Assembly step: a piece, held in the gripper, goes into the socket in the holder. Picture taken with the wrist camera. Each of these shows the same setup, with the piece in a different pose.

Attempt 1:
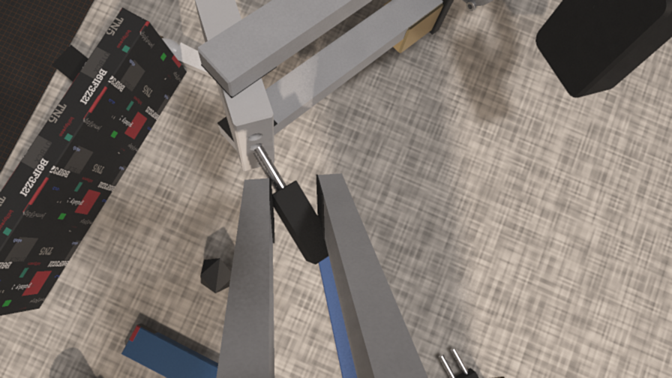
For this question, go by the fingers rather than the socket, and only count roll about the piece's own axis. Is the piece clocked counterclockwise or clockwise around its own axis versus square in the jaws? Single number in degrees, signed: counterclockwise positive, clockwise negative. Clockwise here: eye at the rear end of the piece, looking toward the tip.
-7.7
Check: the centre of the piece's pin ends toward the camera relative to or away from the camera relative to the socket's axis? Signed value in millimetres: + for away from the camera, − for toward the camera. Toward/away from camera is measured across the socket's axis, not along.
0.1
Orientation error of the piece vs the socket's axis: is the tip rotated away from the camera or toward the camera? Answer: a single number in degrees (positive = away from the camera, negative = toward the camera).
-16.5
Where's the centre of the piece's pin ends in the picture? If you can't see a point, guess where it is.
(257, 149)
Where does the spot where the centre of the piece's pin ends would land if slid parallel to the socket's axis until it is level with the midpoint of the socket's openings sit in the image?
(255, 142)
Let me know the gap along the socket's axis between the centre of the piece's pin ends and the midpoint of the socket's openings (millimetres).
2.8

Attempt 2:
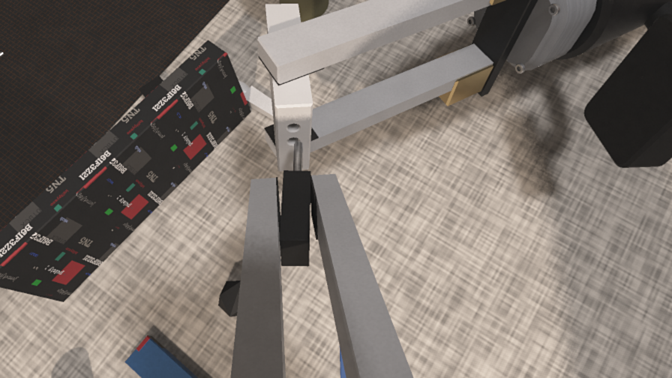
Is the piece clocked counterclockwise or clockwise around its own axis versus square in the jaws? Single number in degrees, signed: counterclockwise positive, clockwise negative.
-0.3
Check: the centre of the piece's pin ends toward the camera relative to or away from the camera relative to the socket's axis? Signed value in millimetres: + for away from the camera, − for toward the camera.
4.6
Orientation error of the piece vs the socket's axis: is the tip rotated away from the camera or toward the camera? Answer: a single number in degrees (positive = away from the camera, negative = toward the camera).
6.7
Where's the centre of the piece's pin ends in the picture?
(298, 151)
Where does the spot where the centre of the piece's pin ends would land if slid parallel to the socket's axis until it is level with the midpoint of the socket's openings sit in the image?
(297, 142)
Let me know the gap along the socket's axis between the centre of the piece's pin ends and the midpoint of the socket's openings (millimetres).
4.4

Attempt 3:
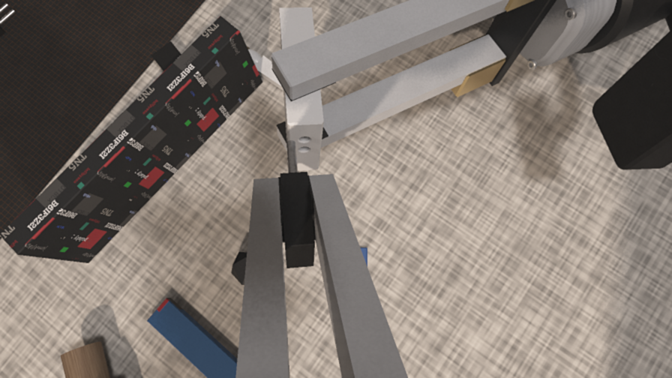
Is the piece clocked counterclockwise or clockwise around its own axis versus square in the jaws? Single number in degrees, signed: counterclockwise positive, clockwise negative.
0.0
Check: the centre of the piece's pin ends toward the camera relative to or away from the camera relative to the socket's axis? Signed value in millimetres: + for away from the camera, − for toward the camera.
-6.0
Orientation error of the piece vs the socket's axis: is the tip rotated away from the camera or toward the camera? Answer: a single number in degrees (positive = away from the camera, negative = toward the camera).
10.2
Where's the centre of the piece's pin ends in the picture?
(291, 149)
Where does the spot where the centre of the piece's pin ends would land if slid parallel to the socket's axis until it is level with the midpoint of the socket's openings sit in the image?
(290, 138)
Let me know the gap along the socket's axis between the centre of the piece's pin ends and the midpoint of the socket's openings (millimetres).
4.7

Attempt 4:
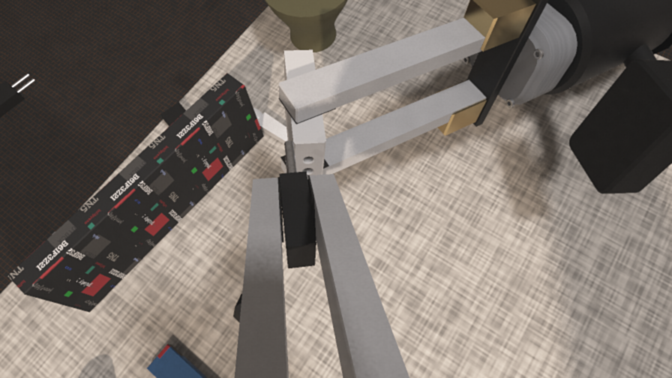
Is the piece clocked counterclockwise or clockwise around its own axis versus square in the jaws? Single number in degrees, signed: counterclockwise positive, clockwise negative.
0.0
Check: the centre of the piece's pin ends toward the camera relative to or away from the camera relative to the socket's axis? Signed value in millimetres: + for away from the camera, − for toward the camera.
-22.5
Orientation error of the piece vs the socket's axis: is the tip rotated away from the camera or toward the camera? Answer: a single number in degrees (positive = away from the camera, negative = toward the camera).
0.0
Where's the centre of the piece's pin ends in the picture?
(289, 150)
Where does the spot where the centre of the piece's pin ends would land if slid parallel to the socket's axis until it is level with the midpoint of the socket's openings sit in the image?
(287, 133)
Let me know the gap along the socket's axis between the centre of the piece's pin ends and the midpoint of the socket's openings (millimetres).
7.8

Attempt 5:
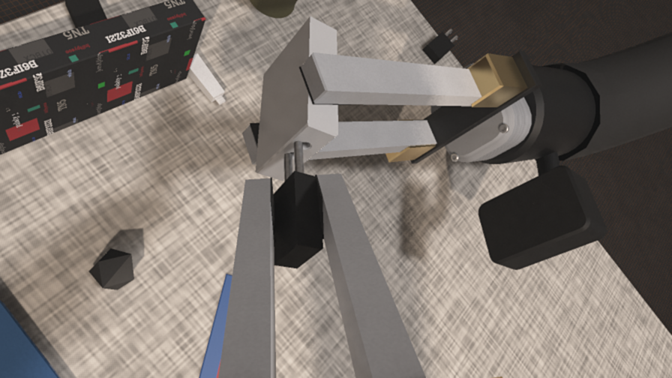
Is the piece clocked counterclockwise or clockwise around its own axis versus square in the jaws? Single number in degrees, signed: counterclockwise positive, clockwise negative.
-28.2
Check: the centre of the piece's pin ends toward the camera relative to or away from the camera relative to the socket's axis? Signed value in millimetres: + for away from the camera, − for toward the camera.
-2.5
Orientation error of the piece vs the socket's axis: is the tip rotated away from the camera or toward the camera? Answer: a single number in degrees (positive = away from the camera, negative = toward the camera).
3.9
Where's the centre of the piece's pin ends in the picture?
(292, 149)
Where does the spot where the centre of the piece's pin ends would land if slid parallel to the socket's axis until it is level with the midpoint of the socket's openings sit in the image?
(293, 146)
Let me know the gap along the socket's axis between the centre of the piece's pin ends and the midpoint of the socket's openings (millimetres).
1.1

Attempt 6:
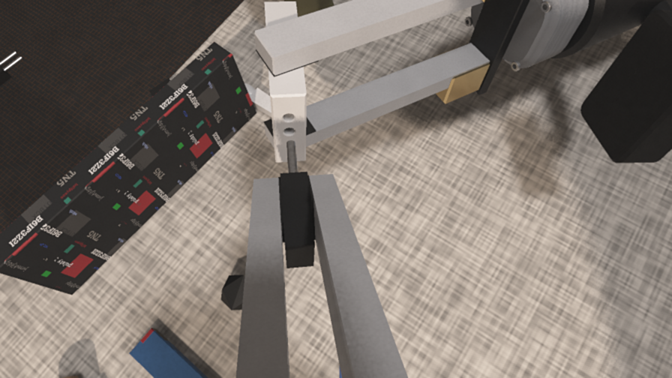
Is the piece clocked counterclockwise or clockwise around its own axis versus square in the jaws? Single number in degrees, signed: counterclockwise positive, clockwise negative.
0.0
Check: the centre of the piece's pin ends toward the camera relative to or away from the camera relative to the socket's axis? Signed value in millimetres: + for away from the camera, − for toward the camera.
0.0
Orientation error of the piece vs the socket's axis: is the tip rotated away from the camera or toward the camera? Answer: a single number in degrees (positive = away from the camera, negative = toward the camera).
0.0
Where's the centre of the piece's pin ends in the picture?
(291, 149)
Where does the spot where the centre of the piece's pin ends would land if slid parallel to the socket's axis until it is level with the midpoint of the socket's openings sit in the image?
(288, 125)
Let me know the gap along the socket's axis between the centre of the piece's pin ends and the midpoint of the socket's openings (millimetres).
11.6

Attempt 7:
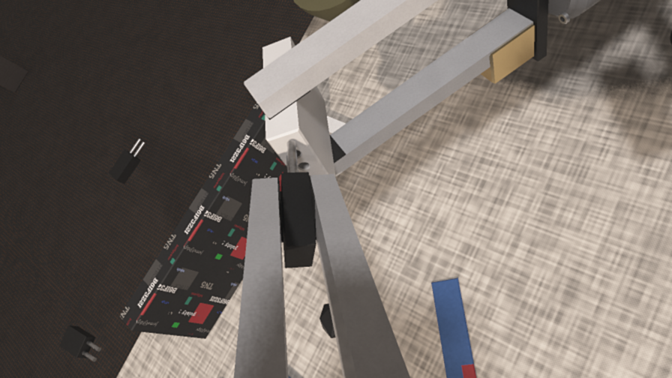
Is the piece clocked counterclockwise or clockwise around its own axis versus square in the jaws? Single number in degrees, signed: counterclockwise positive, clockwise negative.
-3.3
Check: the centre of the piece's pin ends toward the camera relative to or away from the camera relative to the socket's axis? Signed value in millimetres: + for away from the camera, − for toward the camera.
-7.4
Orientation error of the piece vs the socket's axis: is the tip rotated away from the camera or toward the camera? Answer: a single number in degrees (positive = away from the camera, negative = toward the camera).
-3.3
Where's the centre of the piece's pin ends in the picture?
(290, 149)
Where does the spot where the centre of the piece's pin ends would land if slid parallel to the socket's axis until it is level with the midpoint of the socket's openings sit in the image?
(290, 148)
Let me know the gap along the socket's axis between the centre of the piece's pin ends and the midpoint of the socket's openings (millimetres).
0.7

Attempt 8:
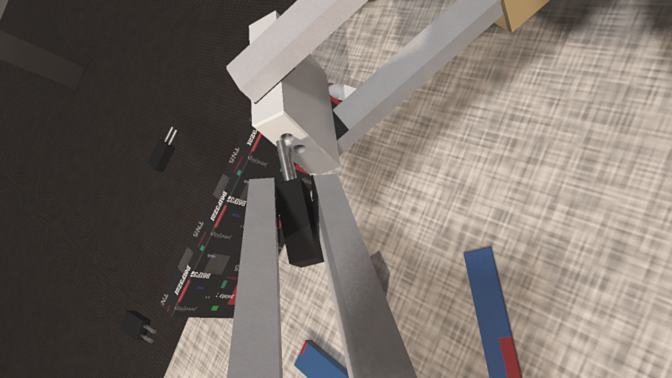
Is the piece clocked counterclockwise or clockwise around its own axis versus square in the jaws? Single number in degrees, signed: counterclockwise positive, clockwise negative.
13.2
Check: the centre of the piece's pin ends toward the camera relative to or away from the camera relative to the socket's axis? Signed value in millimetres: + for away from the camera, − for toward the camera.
-1.8
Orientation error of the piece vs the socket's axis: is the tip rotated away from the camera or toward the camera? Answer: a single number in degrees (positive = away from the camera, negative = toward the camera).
-16.2
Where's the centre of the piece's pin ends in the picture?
(283, 145)
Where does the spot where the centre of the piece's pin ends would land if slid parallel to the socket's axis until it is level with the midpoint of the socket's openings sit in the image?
(283, 140)
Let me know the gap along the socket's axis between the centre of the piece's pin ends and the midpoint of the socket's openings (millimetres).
1.8
